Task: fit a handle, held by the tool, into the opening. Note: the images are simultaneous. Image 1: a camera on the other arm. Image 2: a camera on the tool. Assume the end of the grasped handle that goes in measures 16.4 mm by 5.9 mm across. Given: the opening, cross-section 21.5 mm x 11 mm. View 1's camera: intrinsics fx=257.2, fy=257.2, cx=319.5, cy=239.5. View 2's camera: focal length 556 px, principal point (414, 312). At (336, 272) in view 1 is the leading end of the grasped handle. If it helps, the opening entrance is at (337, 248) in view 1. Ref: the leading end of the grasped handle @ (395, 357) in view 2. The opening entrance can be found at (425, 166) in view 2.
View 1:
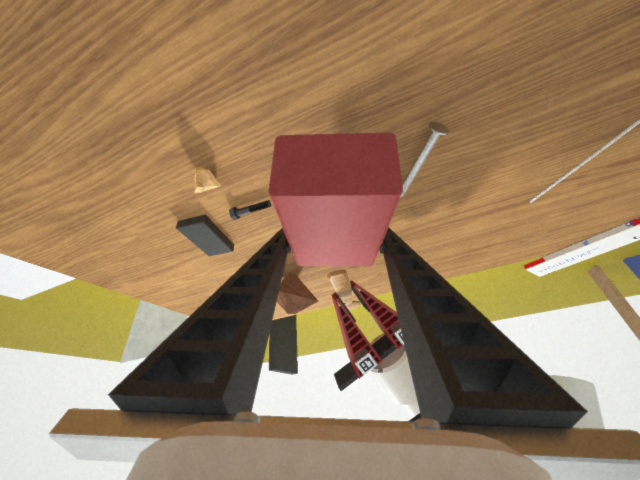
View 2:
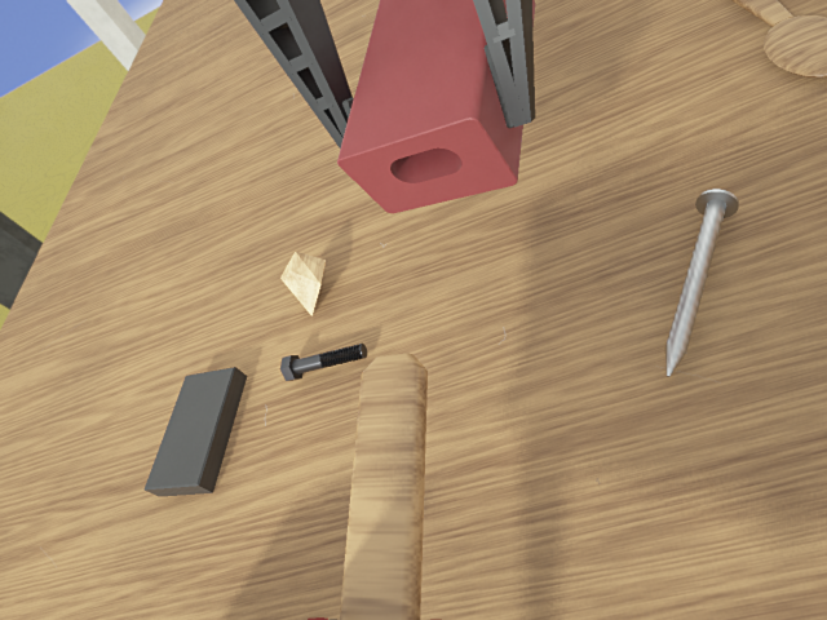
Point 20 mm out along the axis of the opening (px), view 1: (336, 259)
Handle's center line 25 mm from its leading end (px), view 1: (340, 281)
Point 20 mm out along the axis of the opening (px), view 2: (413, 227)
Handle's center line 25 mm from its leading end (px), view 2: (388, 463)
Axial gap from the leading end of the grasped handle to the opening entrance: 55.3 mm
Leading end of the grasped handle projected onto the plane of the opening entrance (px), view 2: (428, 171)
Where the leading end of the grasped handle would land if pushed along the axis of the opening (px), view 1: (336, 244)
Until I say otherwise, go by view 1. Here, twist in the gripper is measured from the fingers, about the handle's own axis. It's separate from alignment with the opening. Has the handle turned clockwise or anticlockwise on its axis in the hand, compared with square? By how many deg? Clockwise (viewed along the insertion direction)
23 degrees anticlockwise
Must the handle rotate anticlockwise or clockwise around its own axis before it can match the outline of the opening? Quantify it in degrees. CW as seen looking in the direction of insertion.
12 degrees anticlockwise
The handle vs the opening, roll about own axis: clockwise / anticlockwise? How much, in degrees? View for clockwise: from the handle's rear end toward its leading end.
12 degrees clockwise
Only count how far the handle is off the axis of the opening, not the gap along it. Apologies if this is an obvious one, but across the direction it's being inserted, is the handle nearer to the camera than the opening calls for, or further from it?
further
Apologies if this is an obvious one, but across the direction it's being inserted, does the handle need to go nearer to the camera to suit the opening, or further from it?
nearer
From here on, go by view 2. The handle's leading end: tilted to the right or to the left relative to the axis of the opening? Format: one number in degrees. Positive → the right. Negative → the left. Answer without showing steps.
-6
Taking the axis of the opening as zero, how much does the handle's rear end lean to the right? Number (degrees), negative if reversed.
6
